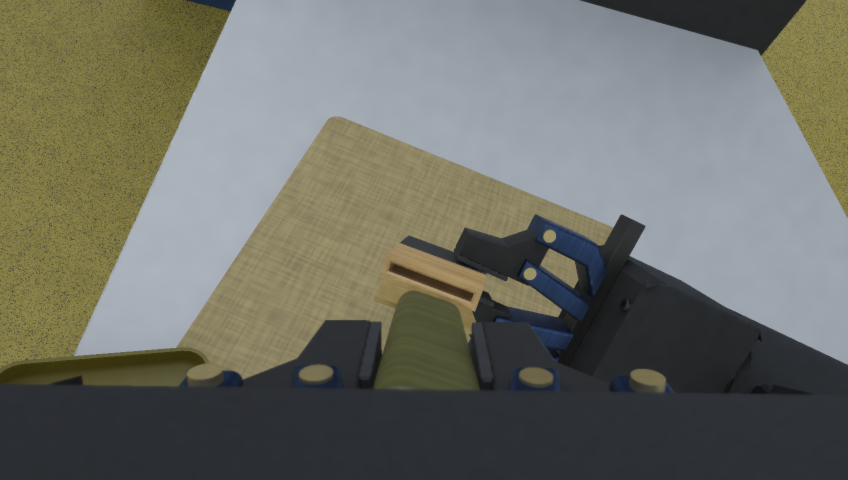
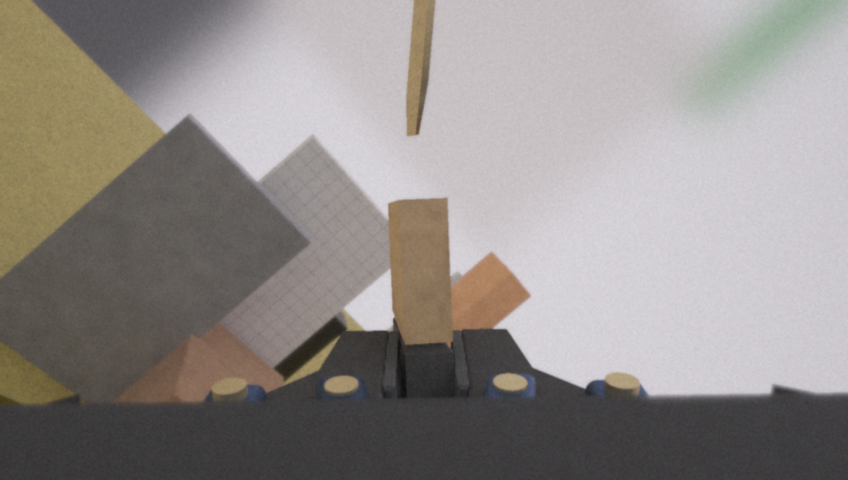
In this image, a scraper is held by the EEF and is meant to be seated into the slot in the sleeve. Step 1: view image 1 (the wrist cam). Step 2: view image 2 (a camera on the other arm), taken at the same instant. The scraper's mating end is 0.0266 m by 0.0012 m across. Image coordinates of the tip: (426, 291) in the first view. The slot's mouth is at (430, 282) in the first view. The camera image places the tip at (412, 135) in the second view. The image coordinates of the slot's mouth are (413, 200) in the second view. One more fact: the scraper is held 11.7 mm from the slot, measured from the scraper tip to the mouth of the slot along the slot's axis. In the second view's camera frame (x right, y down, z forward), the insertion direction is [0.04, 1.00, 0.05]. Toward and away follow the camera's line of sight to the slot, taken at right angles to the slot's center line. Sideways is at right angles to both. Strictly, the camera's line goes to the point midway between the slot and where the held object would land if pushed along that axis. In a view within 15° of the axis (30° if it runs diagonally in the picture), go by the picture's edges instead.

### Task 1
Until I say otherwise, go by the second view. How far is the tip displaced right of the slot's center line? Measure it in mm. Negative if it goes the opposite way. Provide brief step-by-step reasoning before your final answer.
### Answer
Tip at (412, 135), slot at (413, 200)
Gap along the axis ≈ 11.7 mm
Pushed straight in, it lands at (414, 200)
Its miss has a component of 1.5 px right
Scale that way ≈ 5.51 px/mm
Offset = 1.5 / 5.51 = 0.3 mm
Answer: +0.3
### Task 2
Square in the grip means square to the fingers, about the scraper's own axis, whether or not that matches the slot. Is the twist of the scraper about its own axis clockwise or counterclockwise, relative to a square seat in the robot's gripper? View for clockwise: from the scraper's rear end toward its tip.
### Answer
Clockwise
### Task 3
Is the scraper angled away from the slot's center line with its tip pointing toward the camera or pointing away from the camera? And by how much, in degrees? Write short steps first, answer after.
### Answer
Tip at (412, 135)
20 mm back along its center line: (421, 20)
If it were straight, that would be at (407, 22)
The difference has a component of 3.6 px toward the camera
At about 1.81 px/mm, that's 3.6 / 1.81 = 2.0 mm
Its rear end leans asin(2.0 / 20) = 6° that way, so its tip points away from the camera
Answer: 6 degrees away
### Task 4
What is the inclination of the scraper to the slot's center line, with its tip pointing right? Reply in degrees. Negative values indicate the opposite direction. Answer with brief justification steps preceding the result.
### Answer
Tip at (412, 135)
20 mm back along its center line: (421, 20)
If it were straight, that would be at (407, 22)
The difference has a component of 14.0 px right
At about 5.66 px/mm, that's 14.0 / 5.66 = 2.5 mm
Its rear end leans asin(2.5 / 20) = 7° that way, so its tip points left
Answer: -7
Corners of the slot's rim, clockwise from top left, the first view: (390, 262), (473, 294), (470, 302), (387, 271)
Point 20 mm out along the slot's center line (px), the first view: (420, 298)
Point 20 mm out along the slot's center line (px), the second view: (408, 89)
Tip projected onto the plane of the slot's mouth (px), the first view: (432, 282)
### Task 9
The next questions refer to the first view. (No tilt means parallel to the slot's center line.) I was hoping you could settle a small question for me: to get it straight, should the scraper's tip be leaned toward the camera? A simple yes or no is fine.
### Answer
Yes
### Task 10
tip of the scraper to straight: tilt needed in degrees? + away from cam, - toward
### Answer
-8°
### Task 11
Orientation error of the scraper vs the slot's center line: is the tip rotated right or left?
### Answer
Left
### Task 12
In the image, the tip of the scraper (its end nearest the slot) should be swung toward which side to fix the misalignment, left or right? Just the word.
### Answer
right
